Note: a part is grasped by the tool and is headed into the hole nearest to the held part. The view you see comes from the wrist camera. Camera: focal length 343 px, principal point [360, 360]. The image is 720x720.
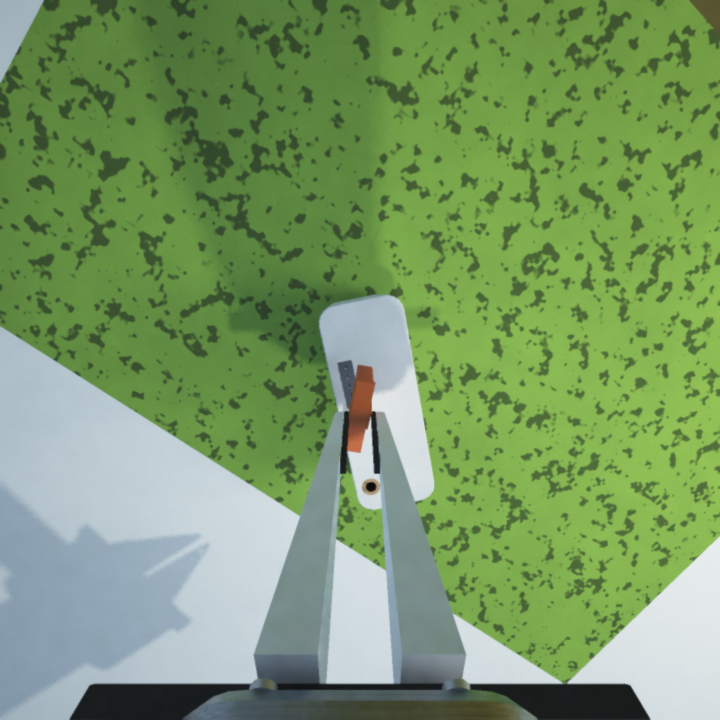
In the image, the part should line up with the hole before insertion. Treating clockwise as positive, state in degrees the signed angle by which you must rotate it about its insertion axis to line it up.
-21°
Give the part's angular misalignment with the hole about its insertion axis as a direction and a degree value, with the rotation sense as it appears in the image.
clockwise 21 deg
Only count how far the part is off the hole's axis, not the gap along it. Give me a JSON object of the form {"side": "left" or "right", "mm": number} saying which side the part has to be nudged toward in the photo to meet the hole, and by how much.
{"side": "left", "mm": 5}
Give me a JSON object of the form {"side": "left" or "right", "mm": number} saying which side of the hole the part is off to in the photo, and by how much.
{"side": "right", "mm": 5}
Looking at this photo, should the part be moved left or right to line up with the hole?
It should be moved left.
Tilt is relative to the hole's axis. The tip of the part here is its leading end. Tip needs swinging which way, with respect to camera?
Away from the camera.
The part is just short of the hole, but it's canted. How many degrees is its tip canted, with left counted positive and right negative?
-3°
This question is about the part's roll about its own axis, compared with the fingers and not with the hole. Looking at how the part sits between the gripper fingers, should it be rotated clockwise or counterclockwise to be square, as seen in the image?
Counterclockwise
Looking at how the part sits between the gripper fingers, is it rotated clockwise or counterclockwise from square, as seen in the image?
Clockwise
